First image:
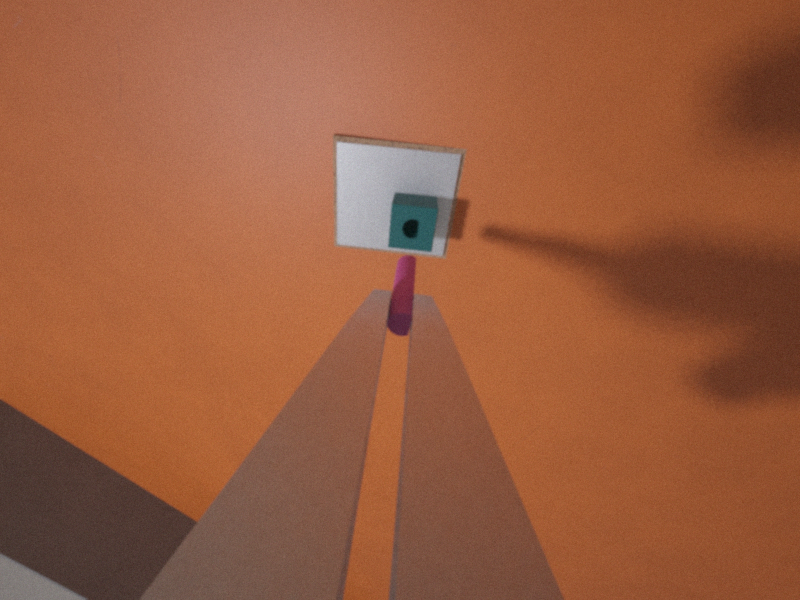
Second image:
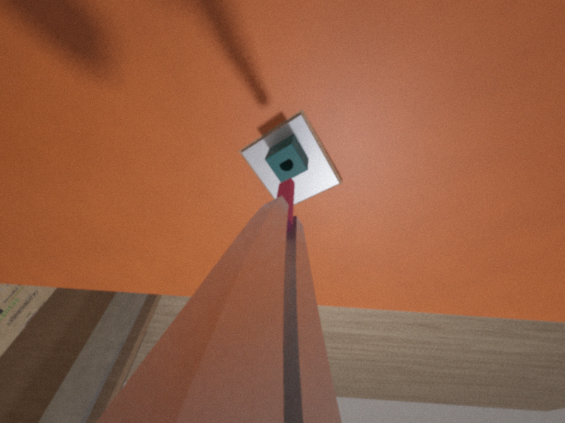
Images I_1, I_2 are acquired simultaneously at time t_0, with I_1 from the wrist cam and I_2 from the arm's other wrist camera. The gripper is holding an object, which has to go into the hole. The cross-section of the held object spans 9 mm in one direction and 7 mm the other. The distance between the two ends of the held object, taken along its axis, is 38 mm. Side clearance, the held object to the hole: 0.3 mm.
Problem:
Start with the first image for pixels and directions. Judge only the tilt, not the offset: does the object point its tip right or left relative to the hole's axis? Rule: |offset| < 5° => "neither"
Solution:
neither
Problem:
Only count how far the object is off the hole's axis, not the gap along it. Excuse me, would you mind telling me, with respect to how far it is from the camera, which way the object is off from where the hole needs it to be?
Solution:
Too far from the camera
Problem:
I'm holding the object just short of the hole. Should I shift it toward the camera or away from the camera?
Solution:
I should shift it toward the camera.
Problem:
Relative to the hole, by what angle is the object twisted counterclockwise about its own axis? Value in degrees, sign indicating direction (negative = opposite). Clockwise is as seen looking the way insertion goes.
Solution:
-4
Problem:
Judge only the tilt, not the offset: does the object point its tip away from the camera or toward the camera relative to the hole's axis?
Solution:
Toward
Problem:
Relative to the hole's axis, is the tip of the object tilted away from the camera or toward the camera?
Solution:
Toward
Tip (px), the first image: (408, 265)
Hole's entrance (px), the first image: (412, 229)
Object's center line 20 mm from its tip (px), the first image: (405, 292)
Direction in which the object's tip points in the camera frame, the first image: [0.10, -0.56, 0.82]
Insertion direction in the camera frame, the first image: [0.09, -0.53, 0.84]
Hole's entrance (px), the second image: (286, 164)
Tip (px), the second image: (286, 184)
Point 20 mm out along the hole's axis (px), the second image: (283, 178)
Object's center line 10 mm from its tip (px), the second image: (285, 193)
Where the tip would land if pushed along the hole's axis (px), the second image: (291, 162)
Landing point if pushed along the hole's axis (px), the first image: (410, 236)
